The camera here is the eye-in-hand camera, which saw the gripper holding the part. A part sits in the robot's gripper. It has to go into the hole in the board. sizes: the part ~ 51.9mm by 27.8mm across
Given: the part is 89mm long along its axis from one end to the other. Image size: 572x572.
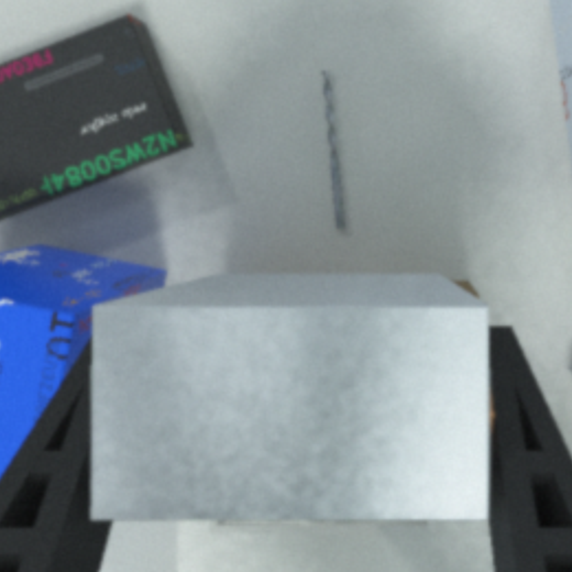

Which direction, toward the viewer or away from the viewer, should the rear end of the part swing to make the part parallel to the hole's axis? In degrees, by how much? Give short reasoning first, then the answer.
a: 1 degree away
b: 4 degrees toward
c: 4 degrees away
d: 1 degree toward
Tip at (328, 332)
50 mm back along its center line: (312, 365)
If it were straight, that would be at (310, 387)
The difference has a component of 22.0 px toward the viewer
At about 5.59 px/mm, that's 22.0 / 5.59 = 3.9 mm
Its rear end leans asin(3.9 / 50) = 4° that way, so its tip points away from the viewer
Answer: c

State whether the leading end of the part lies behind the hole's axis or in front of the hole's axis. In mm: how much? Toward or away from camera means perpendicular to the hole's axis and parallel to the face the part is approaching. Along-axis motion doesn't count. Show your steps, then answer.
Tip at (328, 332), hole at (321, 465)
Gap along the axis ≈ 28.9 mm
Pushed straight in, it lands at (335, 311)
Its miss has a component of 153.4 px toward the viewer
Scale that way ≈ 3.63 px/mm
Offset = 153.4 / 3.63 = 42.3 mm
Answer: in front, 42.3 mm

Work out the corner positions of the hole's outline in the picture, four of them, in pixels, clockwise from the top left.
(214, 403), (428, 404), (428, 527), (216, 526)

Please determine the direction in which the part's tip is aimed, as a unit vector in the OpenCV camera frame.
[0.00, 0.03, 1.00]
